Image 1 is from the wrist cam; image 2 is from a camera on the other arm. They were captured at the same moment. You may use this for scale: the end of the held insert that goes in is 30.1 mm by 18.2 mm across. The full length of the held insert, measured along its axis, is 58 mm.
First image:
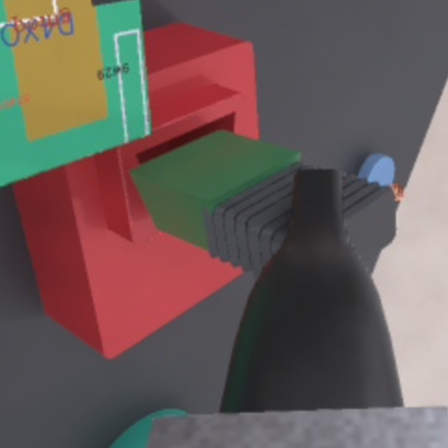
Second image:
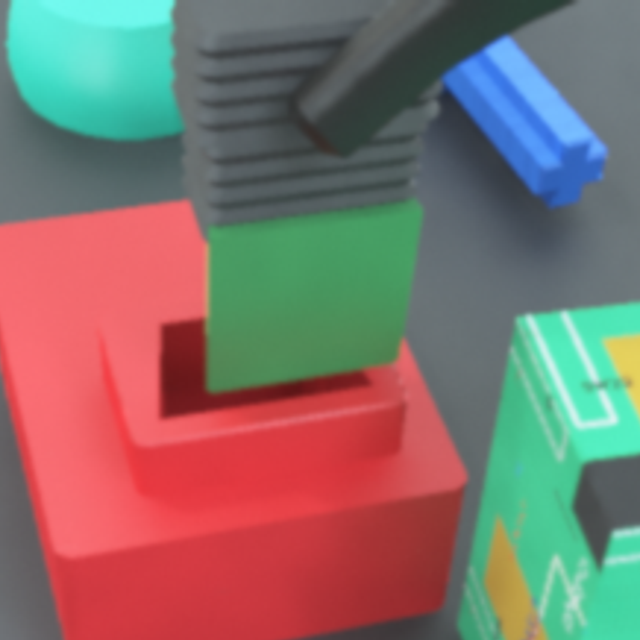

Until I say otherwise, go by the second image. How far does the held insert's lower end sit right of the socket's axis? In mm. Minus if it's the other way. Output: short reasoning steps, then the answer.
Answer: Leading end at x=288, y=337, socket at x=250, y=356
Gap along the axis ≈ 2.2 mm
Pushed straight in, it lands at x=288, y=348
Its miss has a component of 37.5 px right
Scale that way ≈ 6.45 px/mm
Offset = 37.5 / 6.45 = 5.8 mm
=> 5.8

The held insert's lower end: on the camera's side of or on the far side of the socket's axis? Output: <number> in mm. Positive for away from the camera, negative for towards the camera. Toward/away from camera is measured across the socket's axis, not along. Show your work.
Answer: The second image: leading end at x=288, y=337, socket at x=250, y=356
The first image: leading end at x=180, y=179, socket at x=193, y=166
Let g be the gap along the axis, d the offset away from the second image's camera, and s the offset to the right in the second image
s ≈ 5.8 mm
In the second image it looks 3.0 mm out along the axis: 0.75 g + 0.66 d - 0.01 s = 3.0
In the first image it looks 4.5 mm across the axis (down is positive): 0.91 d + 0.42 s = 4.5
Solving: g = 2.1 mm, d = 2.3 mm
=> 2.3

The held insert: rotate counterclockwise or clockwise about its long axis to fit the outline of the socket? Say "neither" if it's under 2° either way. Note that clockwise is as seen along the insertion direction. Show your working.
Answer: Across its leading end, its midline runs from x=200, y=350 to x=374, y=324
Matched to the socket, that would run from x=200, y=350 to x=374, y=324
So it's rolled about 0°
=> neither

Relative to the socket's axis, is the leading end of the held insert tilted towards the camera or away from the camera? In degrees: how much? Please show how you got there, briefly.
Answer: Leading end at x=288, y=337
50 mm back along its center line: x=308, y=49
If it were straight, that would be at x=299, y=30
The difference has a component of 17.3 px towards the camera
At about 4.37 px/mm, that's 17.3 / 4.37 = 4.0 mm
Its back end leans asin(4.0 / 50) = 5° that way, so its leading end points away from the camera
=> Away, 5°

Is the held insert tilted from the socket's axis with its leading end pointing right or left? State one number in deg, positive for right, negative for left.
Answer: -1
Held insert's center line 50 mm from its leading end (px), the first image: x=326, y=232
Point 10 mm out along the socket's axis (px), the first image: x=218, y=177
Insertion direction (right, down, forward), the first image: [-0.81, -0.30, 0.51]
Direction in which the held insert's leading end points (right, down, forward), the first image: [-0.80, -0.23, 0.55]
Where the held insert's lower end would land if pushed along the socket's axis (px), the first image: x=175, y=177
